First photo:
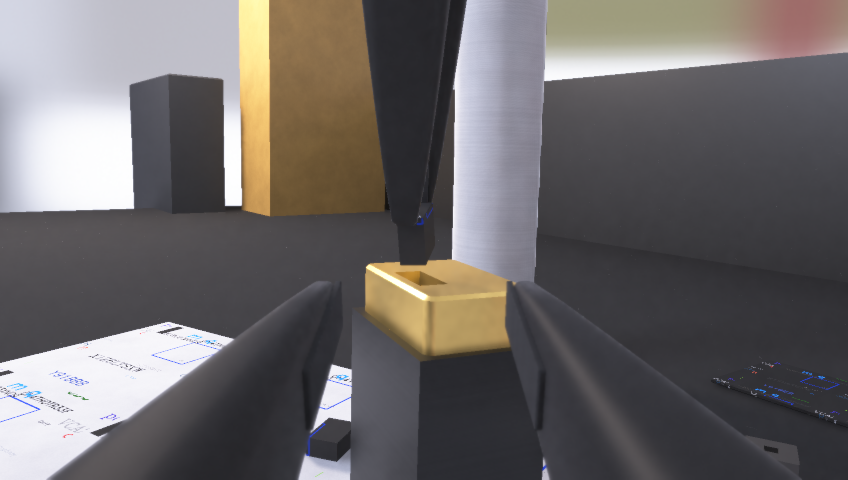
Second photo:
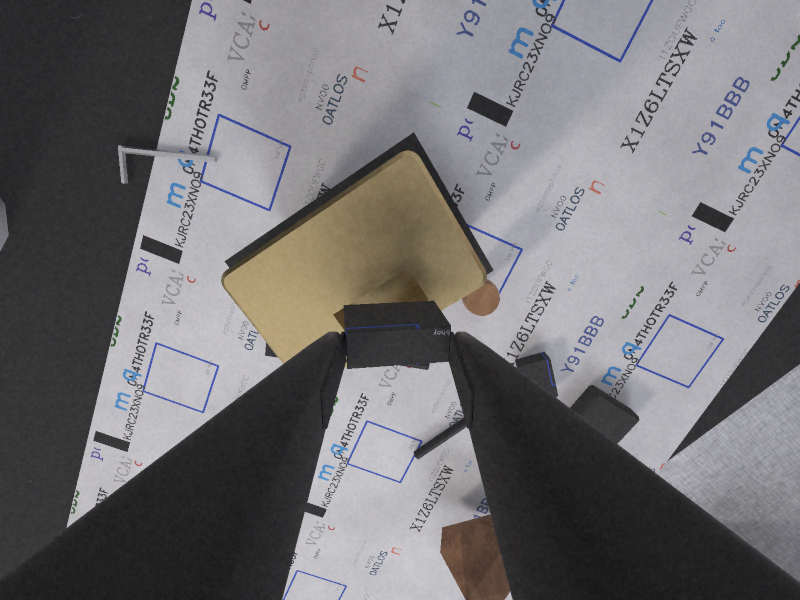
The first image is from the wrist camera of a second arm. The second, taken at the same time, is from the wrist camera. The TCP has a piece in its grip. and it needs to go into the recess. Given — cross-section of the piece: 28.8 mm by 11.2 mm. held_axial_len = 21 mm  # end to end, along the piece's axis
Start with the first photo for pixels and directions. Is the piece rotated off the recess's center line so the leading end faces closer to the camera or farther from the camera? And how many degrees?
farther, 8.0 deg

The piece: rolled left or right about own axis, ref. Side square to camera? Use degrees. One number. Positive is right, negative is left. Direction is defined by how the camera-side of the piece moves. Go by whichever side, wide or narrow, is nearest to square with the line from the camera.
-10.2

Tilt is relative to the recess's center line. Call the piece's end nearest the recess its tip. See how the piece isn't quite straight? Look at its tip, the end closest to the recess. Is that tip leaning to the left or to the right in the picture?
Right

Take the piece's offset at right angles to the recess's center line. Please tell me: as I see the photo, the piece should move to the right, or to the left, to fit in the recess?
To the right

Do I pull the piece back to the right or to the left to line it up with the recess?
right

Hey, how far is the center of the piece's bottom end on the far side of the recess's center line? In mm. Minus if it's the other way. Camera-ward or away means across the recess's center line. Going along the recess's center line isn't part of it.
-3.2

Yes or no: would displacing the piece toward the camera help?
No

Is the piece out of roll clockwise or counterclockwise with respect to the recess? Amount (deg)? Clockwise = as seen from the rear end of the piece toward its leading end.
clockwise, 32.4 deg

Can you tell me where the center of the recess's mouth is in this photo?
[419, 277]

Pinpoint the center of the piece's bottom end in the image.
[418, 255]

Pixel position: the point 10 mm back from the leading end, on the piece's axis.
[417, 233]

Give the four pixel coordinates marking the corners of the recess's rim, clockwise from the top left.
[393, 272], [419, 270], [448, 284], [420, 285]

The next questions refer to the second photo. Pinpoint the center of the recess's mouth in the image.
[380, 307]

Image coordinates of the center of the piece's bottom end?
[389, 318]

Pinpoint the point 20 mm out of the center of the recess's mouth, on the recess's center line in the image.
[377, 327]

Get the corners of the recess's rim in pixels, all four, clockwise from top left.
[332, 314], [408, 267], [428, 299], [354, 344]

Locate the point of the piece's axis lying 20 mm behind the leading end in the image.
[399, 346]

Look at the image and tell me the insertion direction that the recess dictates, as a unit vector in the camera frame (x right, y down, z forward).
[0.00, -0.30, 0.96]

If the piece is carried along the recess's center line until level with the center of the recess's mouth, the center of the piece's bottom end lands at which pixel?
[390, 308]

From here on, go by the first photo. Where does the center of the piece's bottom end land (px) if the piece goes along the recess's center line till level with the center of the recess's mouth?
[417, 279]

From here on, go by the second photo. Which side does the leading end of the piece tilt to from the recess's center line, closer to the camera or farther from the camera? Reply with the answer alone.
closer

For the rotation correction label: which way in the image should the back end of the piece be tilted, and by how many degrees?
Left, 9.0°

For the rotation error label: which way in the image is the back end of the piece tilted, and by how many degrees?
Right, 9.0°
